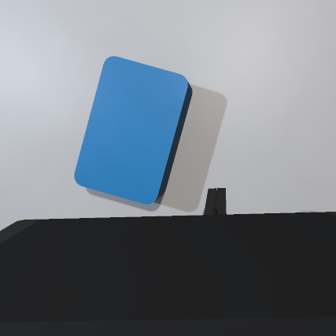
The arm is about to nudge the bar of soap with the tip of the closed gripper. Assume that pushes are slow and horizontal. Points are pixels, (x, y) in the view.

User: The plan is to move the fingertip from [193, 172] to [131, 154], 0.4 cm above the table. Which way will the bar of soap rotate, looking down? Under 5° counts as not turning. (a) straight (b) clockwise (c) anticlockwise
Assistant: b
